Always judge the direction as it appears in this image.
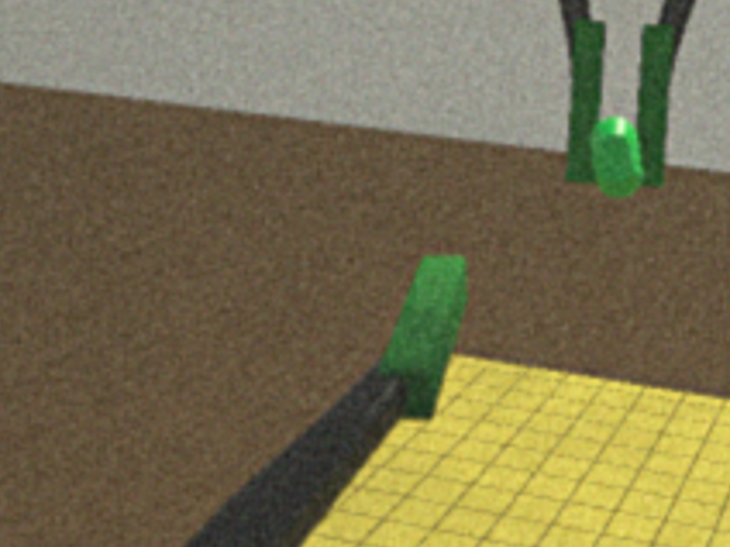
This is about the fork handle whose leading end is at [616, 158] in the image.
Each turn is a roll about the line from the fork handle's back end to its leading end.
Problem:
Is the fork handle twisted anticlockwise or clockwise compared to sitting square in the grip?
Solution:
anticlockwise

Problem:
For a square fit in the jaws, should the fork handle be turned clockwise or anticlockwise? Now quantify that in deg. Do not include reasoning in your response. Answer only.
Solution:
clockwise, 11°
